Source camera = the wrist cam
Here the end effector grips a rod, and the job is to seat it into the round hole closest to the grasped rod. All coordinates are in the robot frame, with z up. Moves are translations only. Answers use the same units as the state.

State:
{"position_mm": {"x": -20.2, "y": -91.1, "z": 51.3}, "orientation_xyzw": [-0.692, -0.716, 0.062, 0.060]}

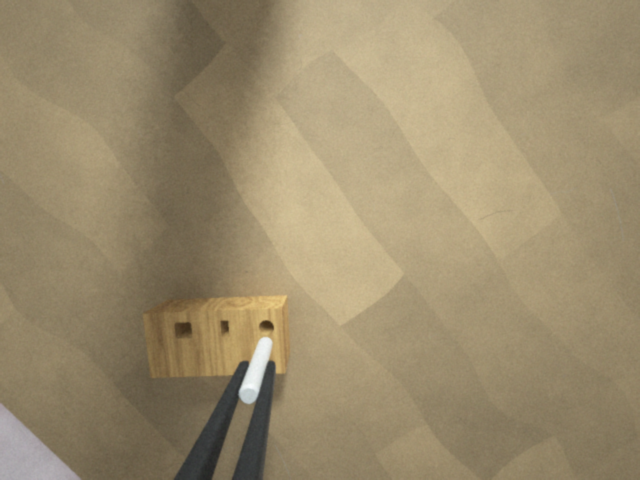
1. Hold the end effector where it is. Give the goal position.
{"x": -20.2, "y": -91.1, "z": 51.3}
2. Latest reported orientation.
[-0.692, -0.716, 0.062, 0.060]
